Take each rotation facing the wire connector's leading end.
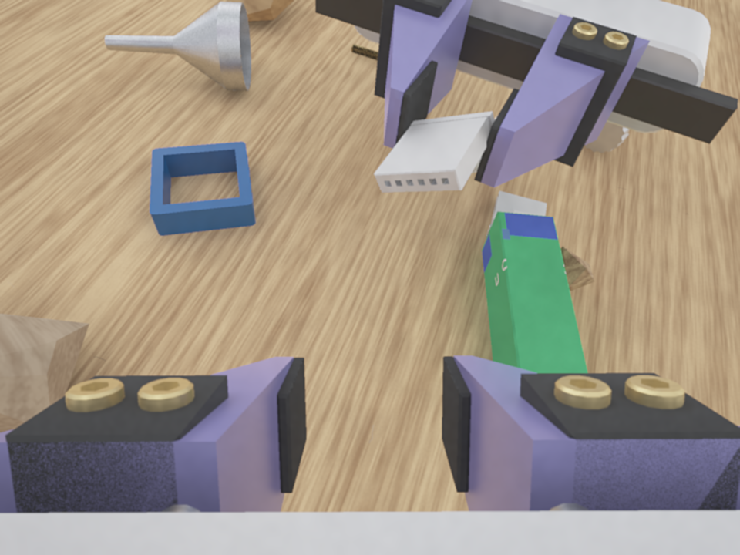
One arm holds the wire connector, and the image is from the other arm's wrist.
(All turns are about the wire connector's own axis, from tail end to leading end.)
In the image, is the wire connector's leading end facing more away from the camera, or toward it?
toward
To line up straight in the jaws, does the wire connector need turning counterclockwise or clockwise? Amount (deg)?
clockwise, 28°
